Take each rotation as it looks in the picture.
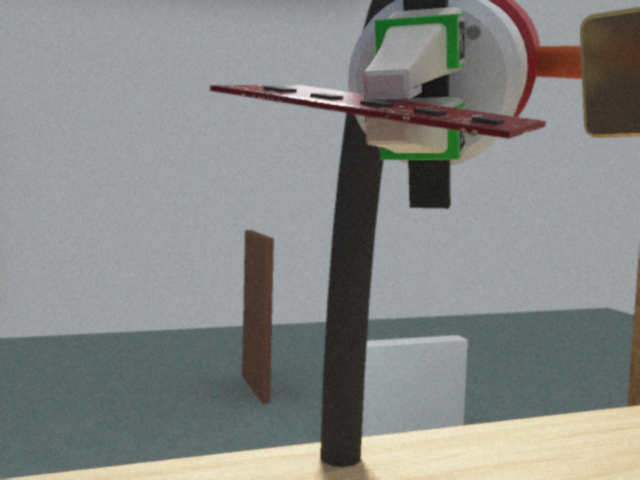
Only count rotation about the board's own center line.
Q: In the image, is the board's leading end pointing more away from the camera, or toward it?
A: Toward
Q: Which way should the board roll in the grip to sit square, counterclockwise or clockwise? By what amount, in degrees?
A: 9° counterclockwise
